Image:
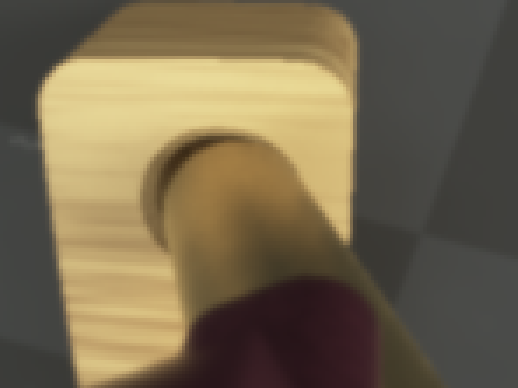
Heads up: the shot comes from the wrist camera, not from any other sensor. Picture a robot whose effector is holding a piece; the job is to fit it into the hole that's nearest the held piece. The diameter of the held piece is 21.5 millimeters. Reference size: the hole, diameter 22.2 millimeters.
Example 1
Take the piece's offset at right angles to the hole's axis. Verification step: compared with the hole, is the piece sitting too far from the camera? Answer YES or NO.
NO
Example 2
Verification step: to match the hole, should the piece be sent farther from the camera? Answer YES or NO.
YES
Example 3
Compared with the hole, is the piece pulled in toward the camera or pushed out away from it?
Pulled in
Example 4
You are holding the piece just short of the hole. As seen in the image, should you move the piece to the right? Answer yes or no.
No
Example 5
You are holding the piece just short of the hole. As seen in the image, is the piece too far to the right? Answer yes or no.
Yes
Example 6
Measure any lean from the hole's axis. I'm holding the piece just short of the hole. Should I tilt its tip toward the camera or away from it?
Toward the camera.
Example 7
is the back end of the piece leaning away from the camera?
no
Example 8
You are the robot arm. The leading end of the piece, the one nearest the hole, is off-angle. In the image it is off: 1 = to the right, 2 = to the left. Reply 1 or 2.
2
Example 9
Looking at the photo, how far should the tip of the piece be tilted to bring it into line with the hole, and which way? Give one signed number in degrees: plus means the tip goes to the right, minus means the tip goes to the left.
13°
